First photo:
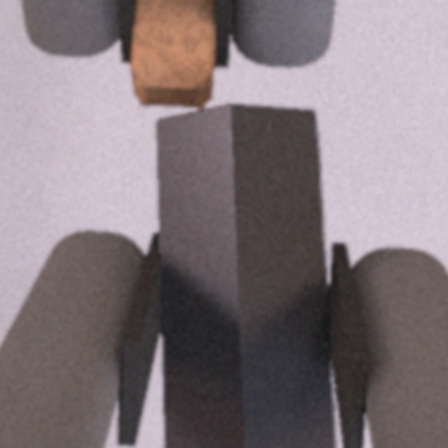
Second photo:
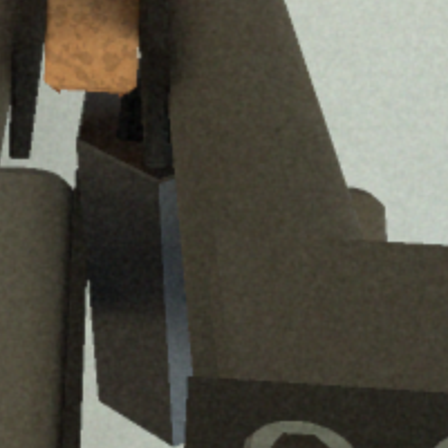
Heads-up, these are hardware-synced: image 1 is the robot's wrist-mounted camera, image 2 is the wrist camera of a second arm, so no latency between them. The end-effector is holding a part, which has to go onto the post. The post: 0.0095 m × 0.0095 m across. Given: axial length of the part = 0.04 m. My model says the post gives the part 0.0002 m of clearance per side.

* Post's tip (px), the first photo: [171, 97]
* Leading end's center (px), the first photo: [239, 124]
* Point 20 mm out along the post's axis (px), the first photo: [159, 261]
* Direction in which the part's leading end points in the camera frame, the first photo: [-0.03, -0.96, 0.29]
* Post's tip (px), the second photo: [90, 75]
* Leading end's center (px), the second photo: [166, 109]
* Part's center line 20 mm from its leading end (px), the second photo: [173, 246]
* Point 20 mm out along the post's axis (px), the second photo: [84, 230]
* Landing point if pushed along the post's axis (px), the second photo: [168, 83]
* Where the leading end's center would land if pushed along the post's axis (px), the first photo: [240, 98]
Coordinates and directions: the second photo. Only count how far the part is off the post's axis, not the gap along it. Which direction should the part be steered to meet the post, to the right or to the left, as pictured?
It should be steered to the left.
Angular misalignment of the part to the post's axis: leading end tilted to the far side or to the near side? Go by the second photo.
Near side
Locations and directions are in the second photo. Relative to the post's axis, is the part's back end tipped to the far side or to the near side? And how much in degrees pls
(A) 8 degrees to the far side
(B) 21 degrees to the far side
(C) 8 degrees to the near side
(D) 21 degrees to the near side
A
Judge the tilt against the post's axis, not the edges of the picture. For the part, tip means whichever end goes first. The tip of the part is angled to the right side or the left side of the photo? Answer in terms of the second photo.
It is angled to the left side.
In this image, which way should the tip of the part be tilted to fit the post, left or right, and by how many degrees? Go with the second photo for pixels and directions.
Right, 5 degrees
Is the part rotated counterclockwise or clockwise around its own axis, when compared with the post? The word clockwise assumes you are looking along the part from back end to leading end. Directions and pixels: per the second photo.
Counterclockwise
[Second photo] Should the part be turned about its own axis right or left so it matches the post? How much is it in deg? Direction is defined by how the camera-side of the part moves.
6 degrees right
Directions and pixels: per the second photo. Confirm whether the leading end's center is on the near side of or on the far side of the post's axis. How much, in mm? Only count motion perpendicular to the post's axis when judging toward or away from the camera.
1 mm to the near side
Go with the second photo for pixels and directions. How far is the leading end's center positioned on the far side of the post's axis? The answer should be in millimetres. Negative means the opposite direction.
-1
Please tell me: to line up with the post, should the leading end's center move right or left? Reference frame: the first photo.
Left
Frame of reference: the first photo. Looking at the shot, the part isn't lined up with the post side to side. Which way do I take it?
Left
